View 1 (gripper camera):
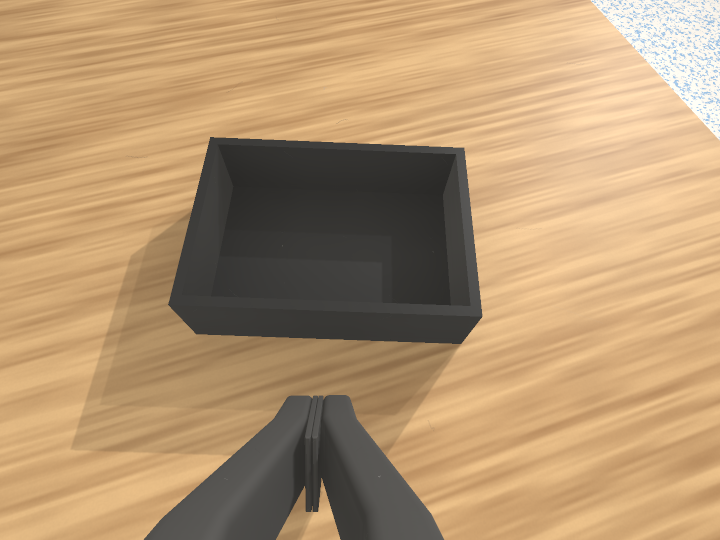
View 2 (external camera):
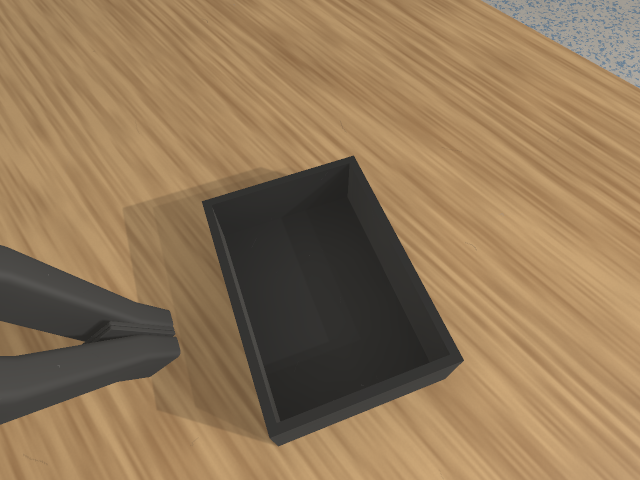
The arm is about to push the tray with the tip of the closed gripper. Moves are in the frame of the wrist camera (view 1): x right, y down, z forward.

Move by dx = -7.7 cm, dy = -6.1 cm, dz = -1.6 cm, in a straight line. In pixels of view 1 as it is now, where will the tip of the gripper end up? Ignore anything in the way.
(75, 253)

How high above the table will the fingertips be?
5.4 cm

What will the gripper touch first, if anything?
Nothing

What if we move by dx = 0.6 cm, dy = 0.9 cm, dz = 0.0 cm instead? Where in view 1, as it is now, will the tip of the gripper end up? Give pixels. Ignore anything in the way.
(336, 450)

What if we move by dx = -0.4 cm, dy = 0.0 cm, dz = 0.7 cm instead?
(310, 418)
